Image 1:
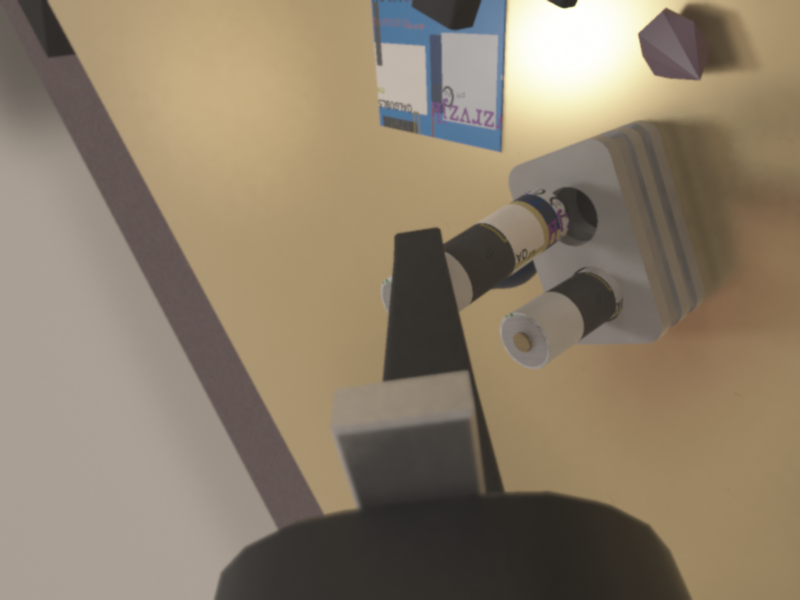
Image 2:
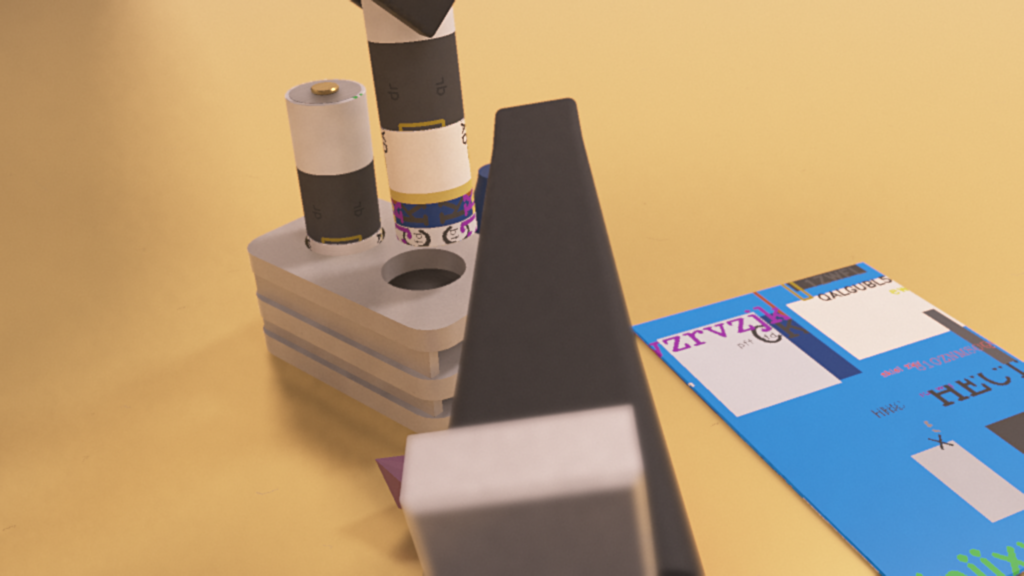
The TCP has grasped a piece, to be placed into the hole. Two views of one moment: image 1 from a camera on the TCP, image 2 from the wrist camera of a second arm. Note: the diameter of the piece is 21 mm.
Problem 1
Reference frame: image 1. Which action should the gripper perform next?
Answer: Swing the piece's rear end 6° up in the image and 4° towards the camera, pivoting on its tip. Shift the piece 4.6 mm down in the image and 1.0 mm towards the camera. Then push it straight in.
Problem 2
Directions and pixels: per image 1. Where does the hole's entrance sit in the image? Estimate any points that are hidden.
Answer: (570, 217)
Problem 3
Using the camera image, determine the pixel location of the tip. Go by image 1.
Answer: (544, 215)
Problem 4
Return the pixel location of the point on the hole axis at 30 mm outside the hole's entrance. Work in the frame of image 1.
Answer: (518, 242)
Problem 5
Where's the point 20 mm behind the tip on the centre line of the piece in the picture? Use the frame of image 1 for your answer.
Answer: (508, 239)
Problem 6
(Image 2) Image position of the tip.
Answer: (436, 232)
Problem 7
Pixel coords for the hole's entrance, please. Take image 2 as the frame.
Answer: (423, 268)
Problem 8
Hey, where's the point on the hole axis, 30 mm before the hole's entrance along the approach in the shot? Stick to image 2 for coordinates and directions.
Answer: (414, 164)
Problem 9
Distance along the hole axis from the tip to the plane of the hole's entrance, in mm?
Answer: 11.4 mm
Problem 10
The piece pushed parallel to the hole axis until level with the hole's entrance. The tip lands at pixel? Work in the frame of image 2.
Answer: (440, 270)
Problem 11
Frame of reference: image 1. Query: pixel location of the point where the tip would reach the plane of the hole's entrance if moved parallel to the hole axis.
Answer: (562, 206)
